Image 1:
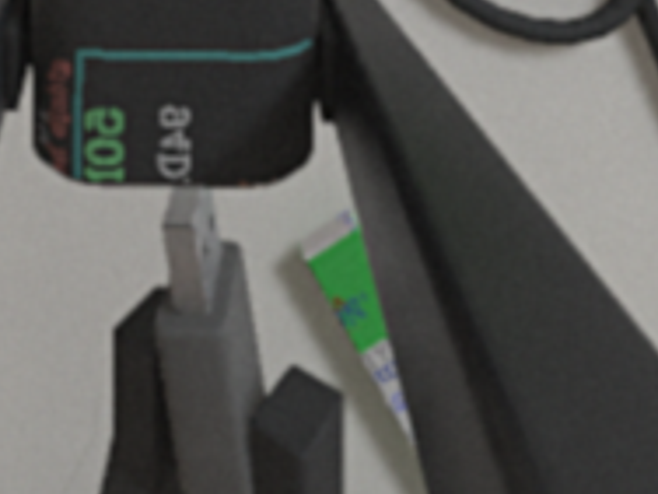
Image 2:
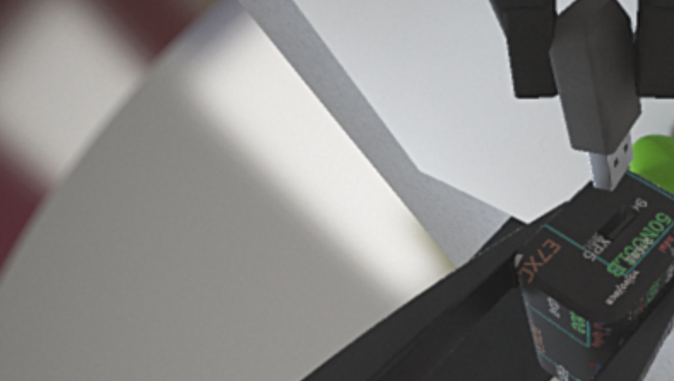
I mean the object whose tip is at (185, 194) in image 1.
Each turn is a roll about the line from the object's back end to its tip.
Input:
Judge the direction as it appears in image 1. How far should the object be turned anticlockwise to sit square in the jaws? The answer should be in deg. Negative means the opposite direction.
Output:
-25
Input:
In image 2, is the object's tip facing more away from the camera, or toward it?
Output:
away
